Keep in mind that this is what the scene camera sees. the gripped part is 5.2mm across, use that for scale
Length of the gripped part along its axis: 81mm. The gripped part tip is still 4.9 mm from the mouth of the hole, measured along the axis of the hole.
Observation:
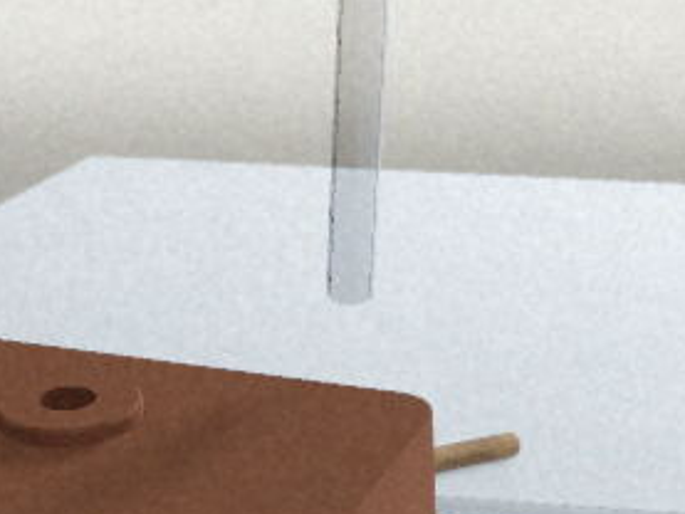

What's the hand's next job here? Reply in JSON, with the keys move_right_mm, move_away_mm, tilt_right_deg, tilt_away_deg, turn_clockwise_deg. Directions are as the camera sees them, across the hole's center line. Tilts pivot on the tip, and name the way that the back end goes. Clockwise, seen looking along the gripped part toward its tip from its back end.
{"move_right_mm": -31.5, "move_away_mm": -13.8, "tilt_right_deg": -4, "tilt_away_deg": 9, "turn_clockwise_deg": 0}
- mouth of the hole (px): [67, 398]
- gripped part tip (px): [349, 293]
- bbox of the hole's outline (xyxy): [38, 386, 96, 410]
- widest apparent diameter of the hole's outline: 58 px
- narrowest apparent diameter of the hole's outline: 24 px
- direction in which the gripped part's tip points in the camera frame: [0.08, 0.87, 0.48]
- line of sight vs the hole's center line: 65°
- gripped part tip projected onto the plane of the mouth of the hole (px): [351, 333]
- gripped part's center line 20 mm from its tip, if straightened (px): [342, 124]
